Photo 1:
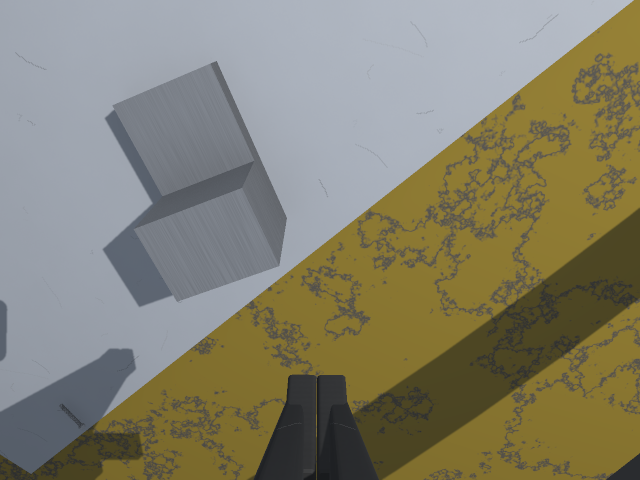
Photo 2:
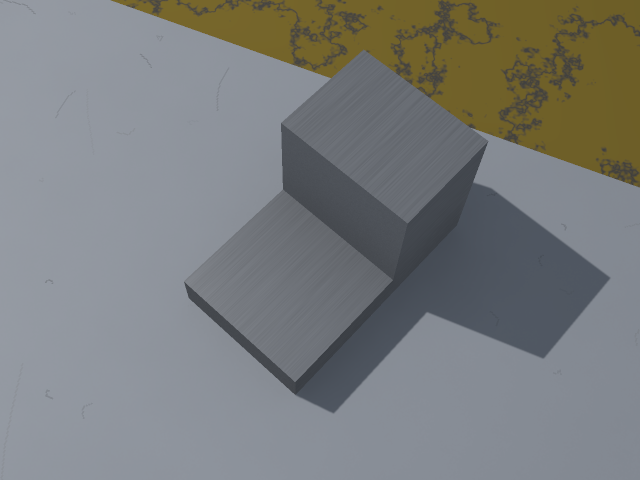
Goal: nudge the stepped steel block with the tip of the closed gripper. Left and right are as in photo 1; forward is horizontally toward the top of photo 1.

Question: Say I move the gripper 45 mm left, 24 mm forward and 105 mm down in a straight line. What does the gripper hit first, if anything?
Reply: Nothing
